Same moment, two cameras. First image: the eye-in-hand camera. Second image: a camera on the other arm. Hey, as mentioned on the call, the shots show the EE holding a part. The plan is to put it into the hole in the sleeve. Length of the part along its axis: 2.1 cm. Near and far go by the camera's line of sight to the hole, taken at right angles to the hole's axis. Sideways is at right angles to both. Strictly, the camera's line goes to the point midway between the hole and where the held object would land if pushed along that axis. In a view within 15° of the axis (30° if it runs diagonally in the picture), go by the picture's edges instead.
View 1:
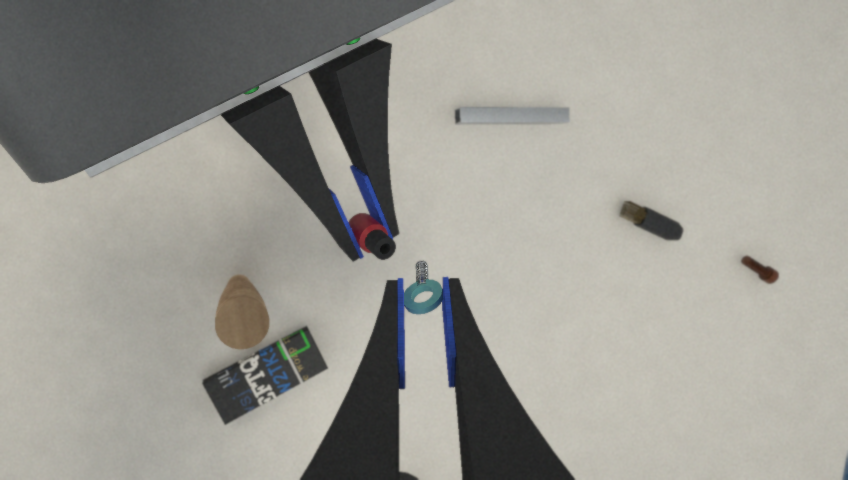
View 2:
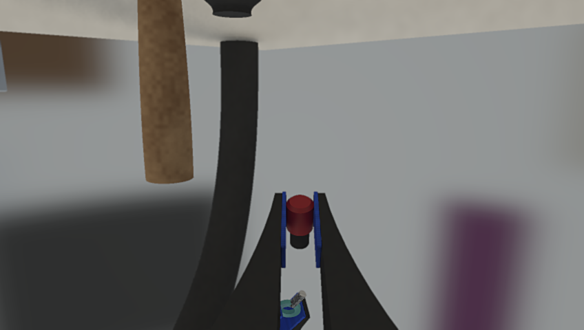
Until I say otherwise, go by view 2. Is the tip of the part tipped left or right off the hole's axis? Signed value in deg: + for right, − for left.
29
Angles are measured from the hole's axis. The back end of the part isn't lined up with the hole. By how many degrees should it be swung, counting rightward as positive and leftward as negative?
+29°
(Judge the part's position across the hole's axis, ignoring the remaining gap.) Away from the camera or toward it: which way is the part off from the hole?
toward
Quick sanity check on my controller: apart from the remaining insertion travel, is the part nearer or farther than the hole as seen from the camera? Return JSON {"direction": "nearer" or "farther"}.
{"direction": "nearer"}
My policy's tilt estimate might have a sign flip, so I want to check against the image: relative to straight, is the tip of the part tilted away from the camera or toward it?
The tip is tilted toward the camera.
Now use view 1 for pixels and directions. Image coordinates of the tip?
(421, 264)
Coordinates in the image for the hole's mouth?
(385, 248)
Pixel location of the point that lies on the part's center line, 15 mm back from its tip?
(423, 297)
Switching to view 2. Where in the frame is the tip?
(302, 293)
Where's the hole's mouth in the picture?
(299, 242)
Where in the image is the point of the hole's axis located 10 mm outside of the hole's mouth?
(299, 257)
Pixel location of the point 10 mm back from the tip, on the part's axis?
(292, 303)
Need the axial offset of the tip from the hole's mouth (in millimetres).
28.4
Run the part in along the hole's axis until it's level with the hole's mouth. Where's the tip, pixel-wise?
(304, 252)
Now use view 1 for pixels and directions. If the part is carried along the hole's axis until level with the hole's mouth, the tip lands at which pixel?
(383, 232)
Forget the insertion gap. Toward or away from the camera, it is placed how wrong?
Too much toward the camera
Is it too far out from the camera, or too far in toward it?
Too far in toward the camera, 5.3 mm.
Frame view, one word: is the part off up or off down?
up
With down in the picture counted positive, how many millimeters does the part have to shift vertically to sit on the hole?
4.0 mm
